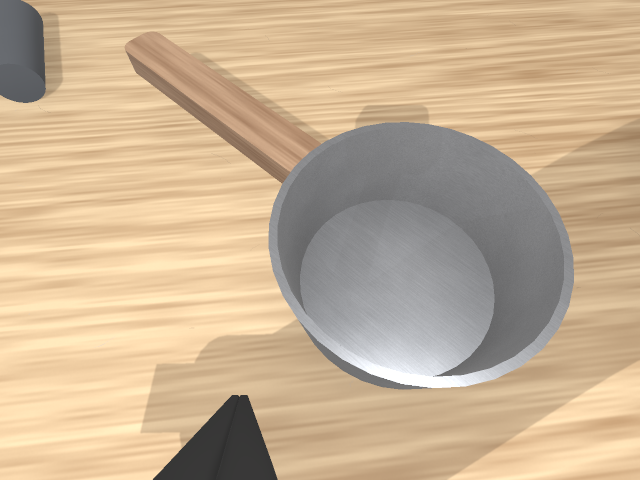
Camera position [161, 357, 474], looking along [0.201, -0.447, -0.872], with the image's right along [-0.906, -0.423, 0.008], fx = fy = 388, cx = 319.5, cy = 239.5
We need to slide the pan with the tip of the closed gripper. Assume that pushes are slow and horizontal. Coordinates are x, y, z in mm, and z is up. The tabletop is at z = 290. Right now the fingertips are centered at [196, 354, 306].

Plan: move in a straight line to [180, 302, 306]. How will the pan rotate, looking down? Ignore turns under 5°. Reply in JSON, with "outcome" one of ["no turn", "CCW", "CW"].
{"outcome": "no turn"}

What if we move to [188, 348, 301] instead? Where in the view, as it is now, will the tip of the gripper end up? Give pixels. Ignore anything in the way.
[266, 402]
